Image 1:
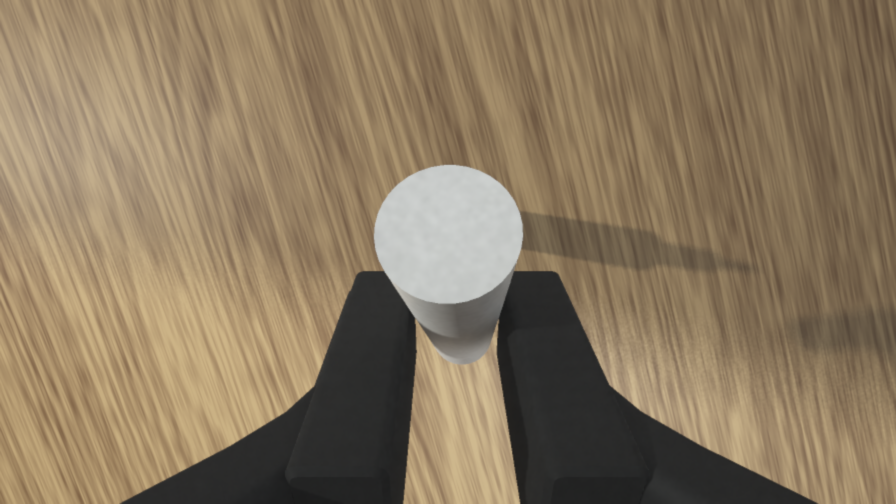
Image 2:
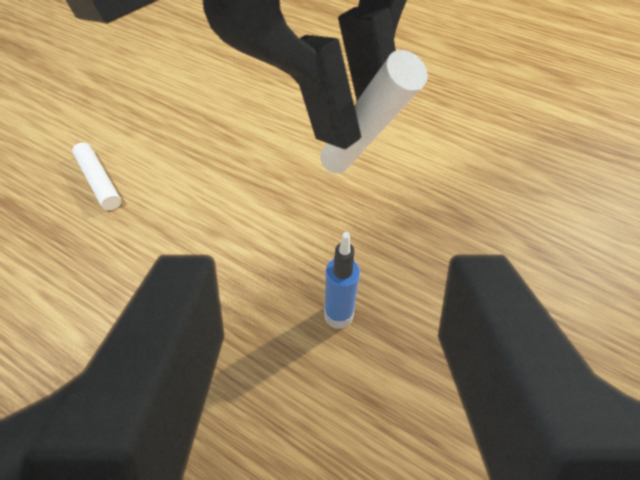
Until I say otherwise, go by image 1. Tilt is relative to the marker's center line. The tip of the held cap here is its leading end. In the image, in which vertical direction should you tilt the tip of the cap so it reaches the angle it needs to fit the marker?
Up

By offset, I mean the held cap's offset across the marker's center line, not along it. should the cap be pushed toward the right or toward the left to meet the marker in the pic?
toward the right

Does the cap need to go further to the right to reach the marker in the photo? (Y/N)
Y

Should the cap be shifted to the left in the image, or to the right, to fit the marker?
It should be shifted to the right.

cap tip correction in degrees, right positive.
-2

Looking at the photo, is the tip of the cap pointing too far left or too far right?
It's pointing too far right.

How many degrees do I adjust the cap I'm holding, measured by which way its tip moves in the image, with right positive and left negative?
-2°

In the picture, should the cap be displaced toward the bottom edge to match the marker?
No
